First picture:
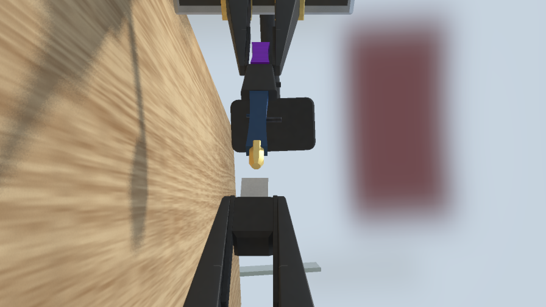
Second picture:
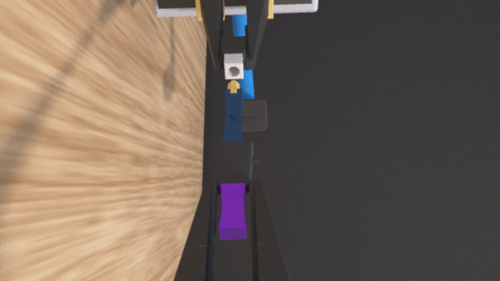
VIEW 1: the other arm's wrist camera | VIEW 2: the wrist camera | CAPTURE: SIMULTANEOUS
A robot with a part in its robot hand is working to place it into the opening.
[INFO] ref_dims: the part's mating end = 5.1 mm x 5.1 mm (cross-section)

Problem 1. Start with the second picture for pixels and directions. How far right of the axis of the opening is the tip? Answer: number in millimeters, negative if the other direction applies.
0
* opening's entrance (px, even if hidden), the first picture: [255, 186]
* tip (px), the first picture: [256, 166]
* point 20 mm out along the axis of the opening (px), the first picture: [256, 145]
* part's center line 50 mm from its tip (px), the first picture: [259, 83]
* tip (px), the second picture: [233, 83]
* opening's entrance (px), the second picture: [233, 71]
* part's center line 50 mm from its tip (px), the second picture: [233, 163]
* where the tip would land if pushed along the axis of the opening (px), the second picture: [233, 71]
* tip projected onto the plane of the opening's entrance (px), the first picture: [255, 186]
